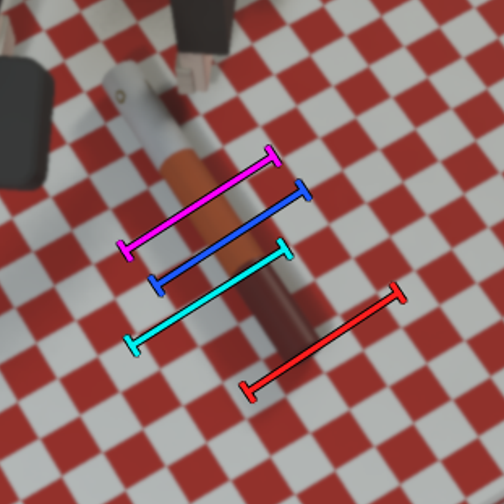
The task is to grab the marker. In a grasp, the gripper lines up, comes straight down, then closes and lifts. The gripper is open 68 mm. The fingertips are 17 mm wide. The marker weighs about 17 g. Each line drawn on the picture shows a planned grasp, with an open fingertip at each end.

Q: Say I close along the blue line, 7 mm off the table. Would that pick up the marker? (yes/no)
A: yes
